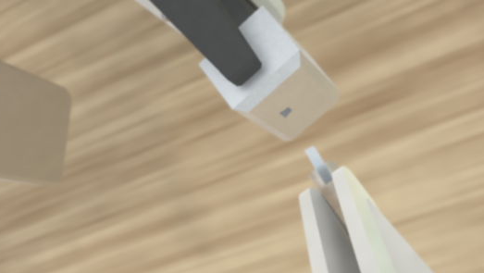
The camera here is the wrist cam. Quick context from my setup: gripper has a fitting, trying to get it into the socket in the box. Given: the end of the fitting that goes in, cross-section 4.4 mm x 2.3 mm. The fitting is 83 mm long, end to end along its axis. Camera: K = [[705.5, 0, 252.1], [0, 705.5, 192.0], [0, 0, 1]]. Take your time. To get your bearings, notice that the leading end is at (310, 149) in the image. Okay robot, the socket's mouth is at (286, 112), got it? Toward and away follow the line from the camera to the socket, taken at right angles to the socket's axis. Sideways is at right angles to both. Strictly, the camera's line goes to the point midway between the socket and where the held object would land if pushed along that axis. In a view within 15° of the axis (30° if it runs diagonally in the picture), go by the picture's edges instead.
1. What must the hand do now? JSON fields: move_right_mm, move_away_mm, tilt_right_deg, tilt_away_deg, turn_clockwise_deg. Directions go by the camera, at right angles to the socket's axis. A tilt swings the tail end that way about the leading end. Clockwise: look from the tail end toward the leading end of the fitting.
{"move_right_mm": 1.0, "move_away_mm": -1.6, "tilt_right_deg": 7, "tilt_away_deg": -2, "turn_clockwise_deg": -6}
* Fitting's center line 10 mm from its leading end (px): (332, 185)
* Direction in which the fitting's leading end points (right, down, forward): [-0.47, -0.84, 0.29]
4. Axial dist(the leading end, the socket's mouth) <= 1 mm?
No
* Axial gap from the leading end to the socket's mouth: 10.5 mm
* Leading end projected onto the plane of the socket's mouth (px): (284, 116)
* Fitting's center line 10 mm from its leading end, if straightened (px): (336, 182)
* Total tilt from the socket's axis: 7°
